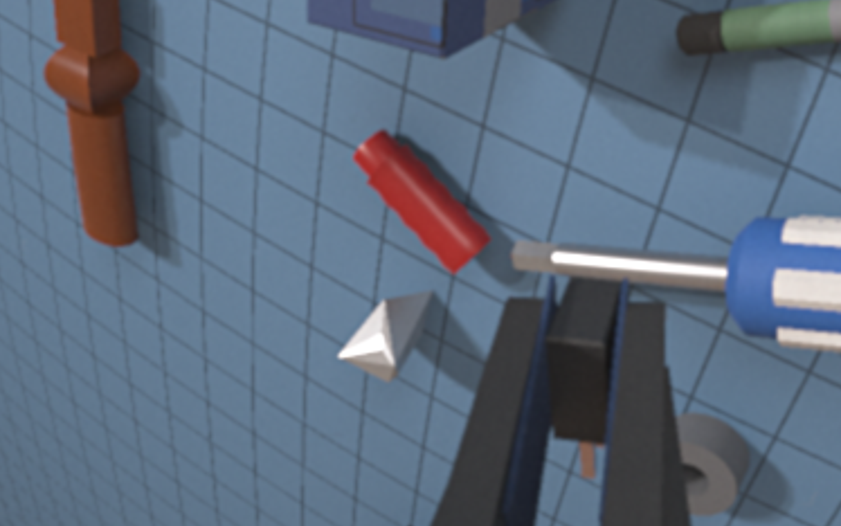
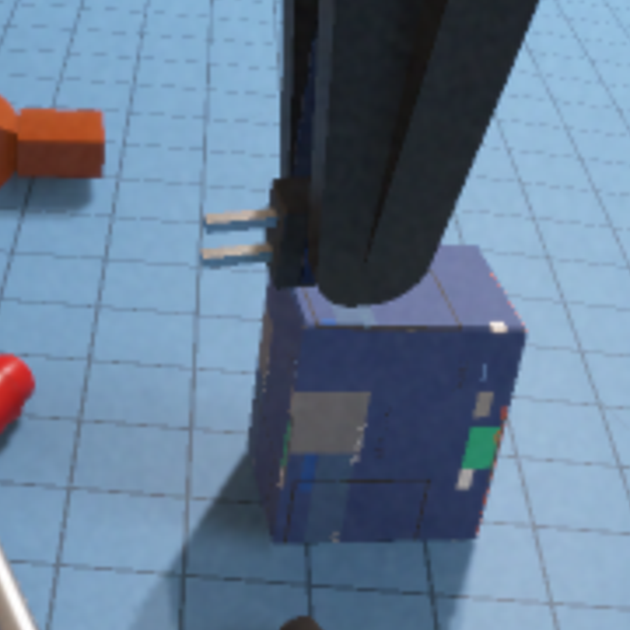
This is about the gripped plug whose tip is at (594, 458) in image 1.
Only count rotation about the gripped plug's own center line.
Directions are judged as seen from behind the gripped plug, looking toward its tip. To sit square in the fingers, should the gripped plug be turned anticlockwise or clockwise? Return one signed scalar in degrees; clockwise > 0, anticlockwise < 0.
-7
